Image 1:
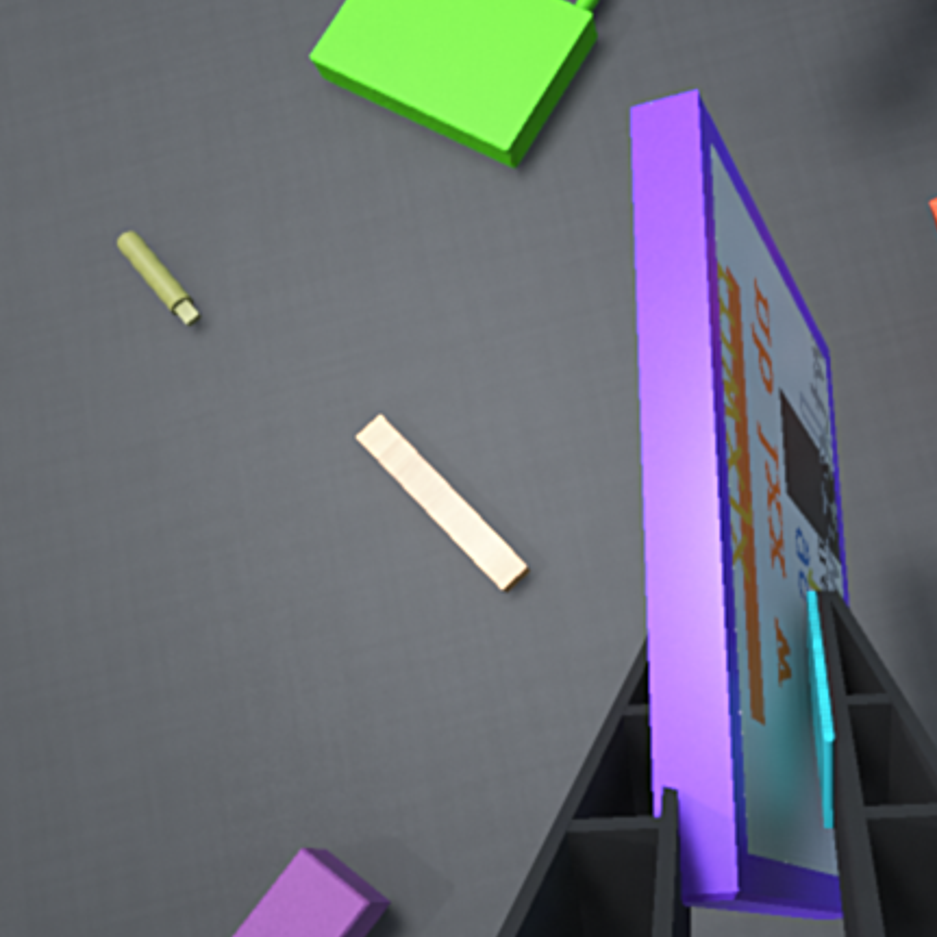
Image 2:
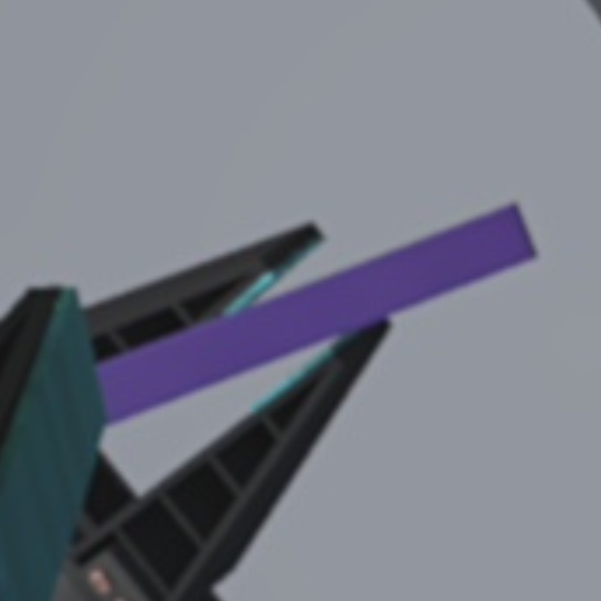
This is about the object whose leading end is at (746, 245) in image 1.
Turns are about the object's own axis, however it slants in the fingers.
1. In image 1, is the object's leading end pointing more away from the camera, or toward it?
Away
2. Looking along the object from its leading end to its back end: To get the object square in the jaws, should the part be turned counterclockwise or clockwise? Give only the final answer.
Counterclockwise
